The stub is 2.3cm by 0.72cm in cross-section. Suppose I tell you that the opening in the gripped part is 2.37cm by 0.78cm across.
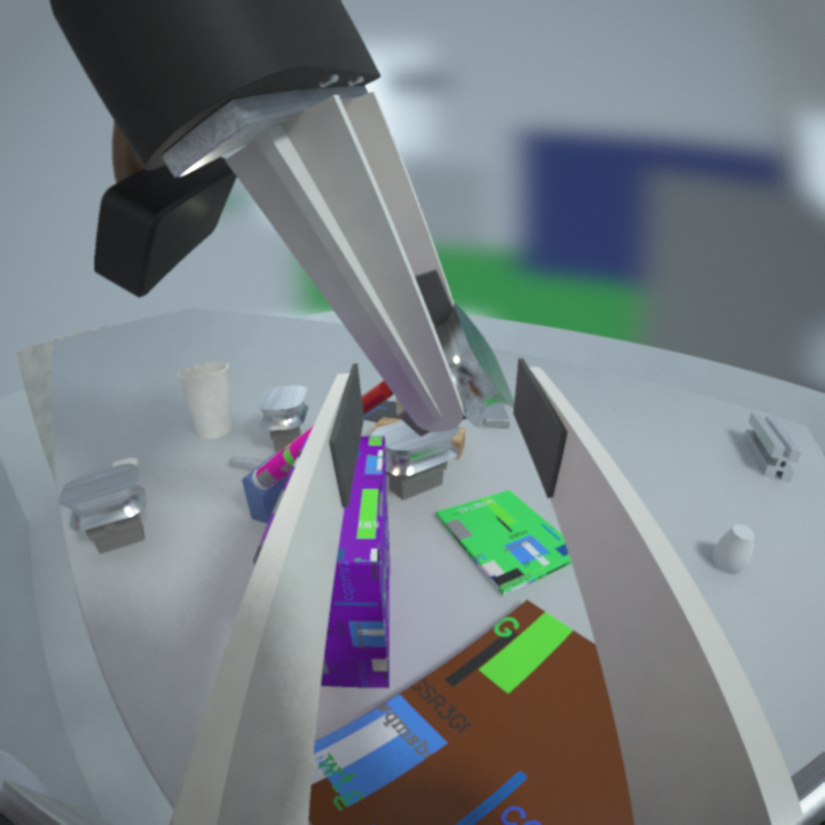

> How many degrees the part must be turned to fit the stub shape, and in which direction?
27° clockwise
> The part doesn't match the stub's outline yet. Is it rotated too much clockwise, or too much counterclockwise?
It's rotated too much counterclockwise.
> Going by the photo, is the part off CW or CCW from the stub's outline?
It's off 27° CCW.
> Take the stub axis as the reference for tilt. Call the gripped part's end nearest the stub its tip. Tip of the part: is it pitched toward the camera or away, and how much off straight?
Toward, 5°
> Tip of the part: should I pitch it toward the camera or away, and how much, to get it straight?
Away, 5°
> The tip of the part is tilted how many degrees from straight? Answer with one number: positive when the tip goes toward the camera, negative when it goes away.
+5°
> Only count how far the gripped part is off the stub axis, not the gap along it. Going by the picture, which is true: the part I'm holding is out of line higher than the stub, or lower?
lower
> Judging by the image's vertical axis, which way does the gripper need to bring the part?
Up
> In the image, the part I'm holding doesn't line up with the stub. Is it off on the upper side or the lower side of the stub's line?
lower
